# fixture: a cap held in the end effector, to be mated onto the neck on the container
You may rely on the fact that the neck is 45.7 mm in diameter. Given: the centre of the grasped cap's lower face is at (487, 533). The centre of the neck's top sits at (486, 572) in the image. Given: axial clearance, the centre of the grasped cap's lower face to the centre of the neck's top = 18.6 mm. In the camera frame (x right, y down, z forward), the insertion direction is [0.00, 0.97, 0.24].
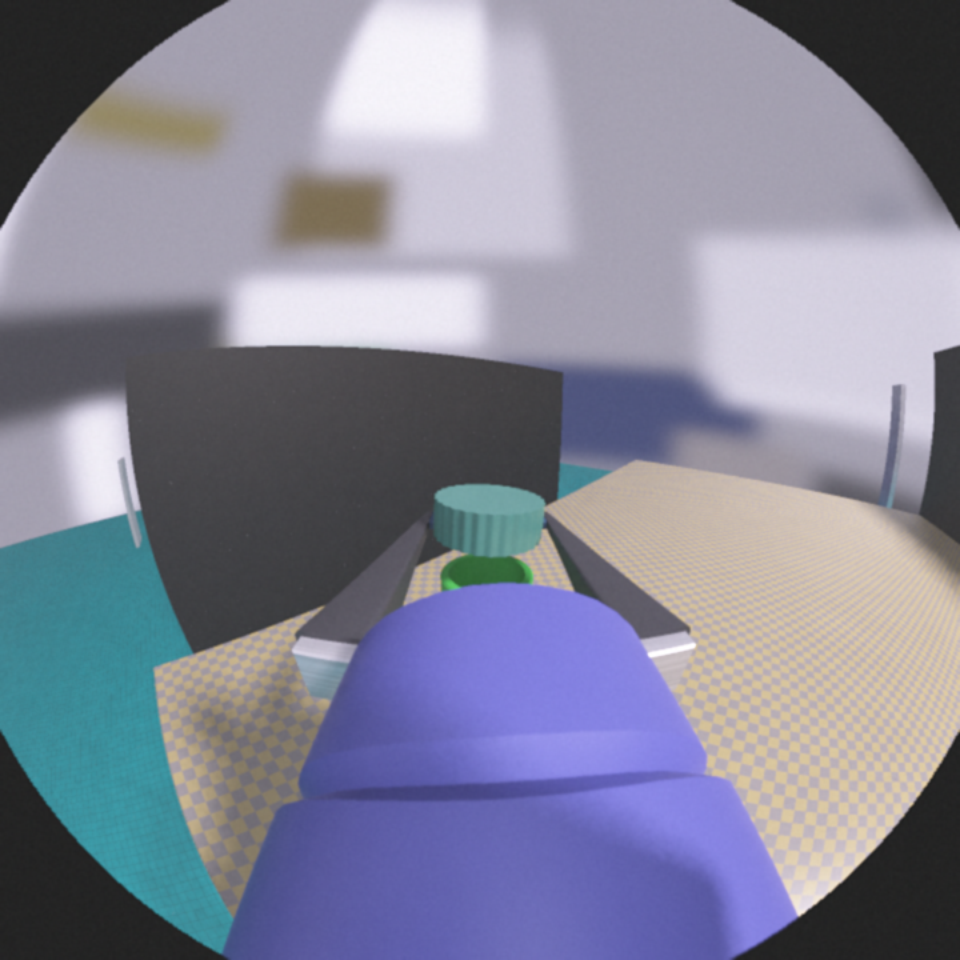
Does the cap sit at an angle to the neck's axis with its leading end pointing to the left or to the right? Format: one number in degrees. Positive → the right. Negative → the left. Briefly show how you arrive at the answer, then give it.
Leading end at (487, 533)
10 mm back along its center line: (488, 514)
If it were straight, that would be at (487, 514)
The difference has a component of 1.1 px to the right
At about 2.12 px/mm, that's 1.1 / 2.12 = 0.5 mm
Its rear end leans asin(0.5 / 10) = 3° that way, so its leading end points to the left
Answer: -3
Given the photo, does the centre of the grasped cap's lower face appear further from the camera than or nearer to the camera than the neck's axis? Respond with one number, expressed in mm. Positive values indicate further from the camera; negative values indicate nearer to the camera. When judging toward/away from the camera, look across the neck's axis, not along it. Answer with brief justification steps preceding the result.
Leading end at (487, 533), neck at (486, 572)
Gap along the axis ≈ 18.6 mm
Pushed straight on, it lands at (486, 567)
Its miss has a component of 4.4 px further from the camera
Scale that way ≈ 0.98 px/mm
Offset = 4.4 / 0.98 = 4.5 mm
Answer: 4.5
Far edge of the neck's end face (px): (487, 552)
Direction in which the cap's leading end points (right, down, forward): [-0.06, 0.97, 0.22]
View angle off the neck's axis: 60 deg
